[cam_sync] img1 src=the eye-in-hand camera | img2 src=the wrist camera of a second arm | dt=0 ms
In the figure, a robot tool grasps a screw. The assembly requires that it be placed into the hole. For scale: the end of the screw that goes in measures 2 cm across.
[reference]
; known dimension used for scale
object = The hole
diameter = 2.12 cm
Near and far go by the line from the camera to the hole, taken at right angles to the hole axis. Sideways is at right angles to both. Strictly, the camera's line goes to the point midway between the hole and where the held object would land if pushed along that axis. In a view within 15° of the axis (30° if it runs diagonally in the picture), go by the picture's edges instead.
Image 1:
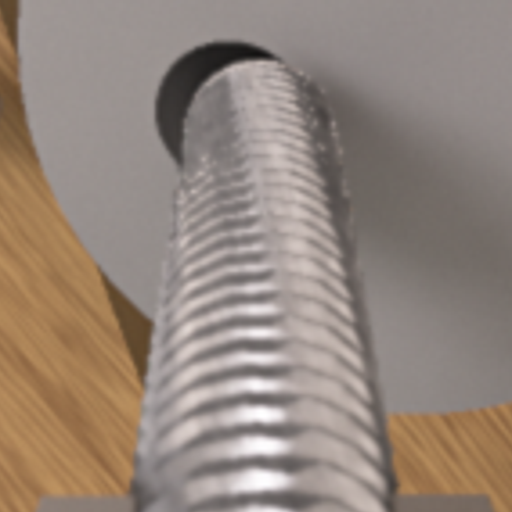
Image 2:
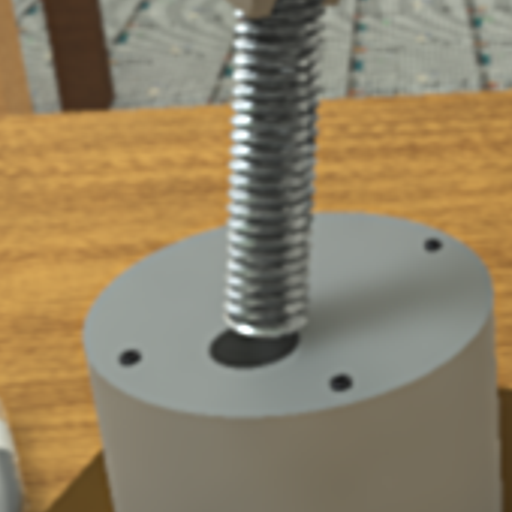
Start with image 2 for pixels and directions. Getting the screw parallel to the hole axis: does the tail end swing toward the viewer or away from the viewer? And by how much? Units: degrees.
toward, 4°
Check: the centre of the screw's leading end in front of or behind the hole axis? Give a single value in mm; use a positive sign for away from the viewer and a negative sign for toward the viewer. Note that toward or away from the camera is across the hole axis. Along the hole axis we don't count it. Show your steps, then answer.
Image 2: tip at [265, 320], hole at [254, 344]
Image 1: tip at [260, 127], hole at [231, 116]
Let g be the gap along the axis, d the offset away from image 2's camera, and s the offset to the right in image 2
s ≈ 3.3 mm
In image 2 it looks 5.1 mm out along the axis: 0.86 g + 0.51 d = 5.1
In image 1 it looks -0.5 mm out along the axis: 0.36 g - 0.9 d + 0.26 s = -0.5
Solving: g = 4.1 mm, d = 3.1 mm
Final answer: 3.1
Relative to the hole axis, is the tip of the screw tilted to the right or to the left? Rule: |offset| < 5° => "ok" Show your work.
Tip at [265, 320]
50 mm back along its center line: [275, 119]
If it were straight, that would be at [242, 125]
The difference has a component of 34.2 px to the right
At about 4.57 px/mm, that's 34.2 / 4.57 = 7.5 mm
Its tail end leans asin(7.5 / 50) = 9° that way, so its tip points to the left
Final answer: left
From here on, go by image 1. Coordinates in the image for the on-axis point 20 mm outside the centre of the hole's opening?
[201, 168]
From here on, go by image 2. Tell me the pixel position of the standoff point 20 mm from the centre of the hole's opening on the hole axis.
[245, 269]
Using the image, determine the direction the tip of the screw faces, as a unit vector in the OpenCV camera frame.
[-0.11, 0.95, 0.29]
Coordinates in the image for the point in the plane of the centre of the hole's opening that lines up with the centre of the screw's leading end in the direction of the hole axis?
[267, 335]
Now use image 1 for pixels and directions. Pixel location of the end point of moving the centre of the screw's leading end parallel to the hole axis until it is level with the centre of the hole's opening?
[264, 118]
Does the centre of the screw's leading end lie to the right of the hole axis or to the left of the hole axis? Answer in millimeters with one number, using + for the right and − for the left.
4.1
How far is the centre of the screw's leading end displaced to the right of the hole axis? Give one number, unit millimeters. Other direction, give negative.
4.1
